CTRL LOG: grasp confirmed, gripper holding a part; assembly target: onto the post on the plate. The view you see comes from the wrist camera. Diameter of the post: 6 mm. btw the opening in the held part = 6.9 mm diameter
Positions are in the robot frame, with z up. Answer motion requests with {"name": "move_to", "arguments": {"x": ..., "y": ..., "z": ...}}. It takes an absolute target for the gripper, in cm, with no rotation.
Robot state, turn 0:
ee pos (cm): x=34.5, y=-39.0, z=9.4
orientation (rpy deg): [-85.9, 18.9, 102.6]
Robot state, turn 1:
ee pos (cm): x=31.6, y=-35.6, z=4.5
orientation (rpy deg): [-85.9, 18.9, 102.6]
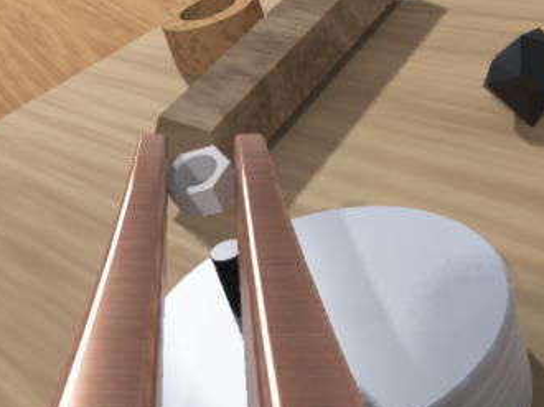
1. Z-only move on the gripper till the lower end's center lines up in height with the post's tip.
{"name": "move_to", "arguments": {"x": 31.6, "y": -35.6, "z": 3.5}}
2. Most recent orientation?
[-85.9, 18.9, 102.6]
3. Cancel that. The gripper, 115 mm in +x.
{"name": "move_to", "arguments": {"x": 43.1, "y": -35.6, "z": 4.5}}
